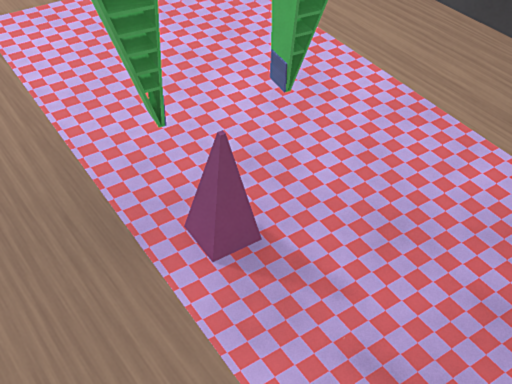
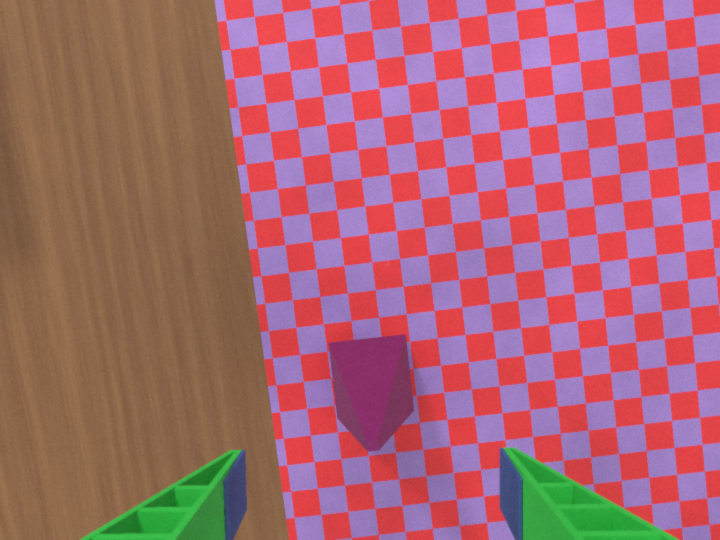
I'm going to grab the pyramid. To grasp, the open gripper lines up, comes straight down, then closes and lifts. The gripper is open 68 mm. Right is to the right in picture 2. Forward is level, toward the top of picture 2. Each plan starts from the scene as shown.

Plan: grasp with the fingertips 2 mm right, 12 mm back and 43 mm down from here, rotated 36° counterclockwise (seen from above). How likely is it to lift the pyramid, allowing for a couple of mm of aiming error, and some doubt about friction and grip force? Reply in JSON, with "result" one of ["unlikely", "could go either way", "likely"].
{"result": "unlikely"}

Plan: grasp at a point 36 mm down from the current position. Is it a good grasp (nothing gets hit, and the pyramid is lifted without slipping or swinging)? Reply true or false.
true

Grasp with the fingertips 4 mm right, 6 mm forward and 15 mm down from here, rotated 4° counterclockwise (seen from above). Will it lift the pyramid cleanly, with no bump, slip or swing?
No

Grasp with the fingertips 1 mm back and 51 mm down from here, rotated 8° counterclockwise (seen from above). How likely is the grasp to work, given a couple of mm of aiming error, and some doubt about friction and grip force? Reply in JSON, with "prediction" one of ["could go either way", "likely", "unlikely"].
{"prediction": "likely"}

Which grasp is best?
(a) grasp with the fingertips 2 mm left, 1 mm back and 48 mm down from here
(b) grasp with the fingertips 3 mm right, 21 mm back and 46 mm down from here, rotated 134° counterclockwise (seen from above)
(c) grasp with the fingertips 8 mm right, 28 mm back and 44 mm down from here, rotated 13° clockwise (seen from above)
(a)

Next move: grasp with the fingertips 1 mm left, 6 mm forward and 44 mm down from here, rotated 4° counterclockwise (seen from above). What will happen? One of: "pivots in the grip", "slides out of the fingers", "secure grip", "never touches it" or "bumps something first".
secure grip

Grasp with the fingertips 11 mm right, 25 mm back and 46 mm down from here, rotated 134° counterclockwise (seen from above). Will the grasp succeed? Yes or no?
No

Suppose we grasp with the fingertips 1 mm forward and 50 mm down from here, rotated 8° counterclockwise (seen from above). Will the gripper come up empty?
No.

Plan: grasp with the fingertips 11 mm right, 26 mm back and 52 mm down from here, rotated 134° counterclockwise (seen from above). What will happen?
A finger hits the pyramid on the way in.

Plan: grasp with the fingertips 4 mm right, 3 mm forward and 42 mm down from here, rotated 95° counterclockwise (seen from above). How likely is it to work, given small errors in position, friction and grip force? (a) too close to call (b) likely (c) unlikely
b
